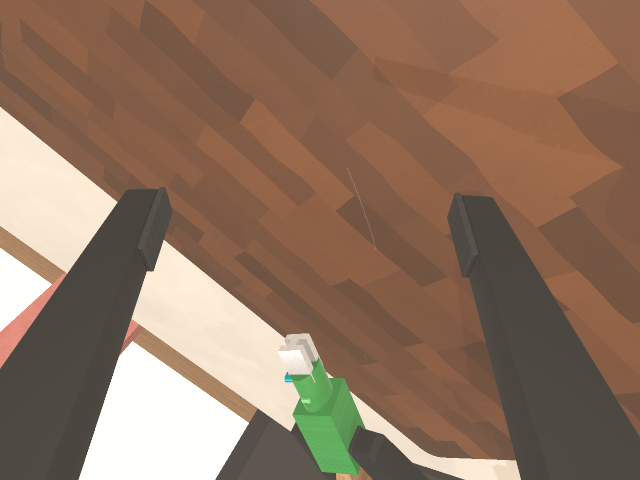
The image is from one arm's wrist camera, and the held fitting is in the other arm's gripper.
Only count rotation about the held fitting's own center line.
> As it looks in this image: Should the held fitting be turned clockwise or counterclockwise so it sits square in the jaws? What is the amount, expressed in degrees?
Clockwise, 14 degrees
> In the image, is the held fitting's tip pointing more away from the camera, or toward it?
Toward
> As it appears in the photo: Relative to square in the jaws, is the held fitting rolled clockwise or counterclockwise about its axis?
Counterclockwise
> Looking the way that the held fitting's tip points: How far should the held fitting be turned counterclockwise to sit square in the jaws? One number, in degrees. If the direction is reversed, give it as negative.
+14
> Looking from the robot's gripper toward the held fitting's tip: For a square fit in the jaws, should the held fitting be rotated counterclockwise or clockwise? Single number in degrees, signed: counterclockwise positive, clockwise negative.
+14
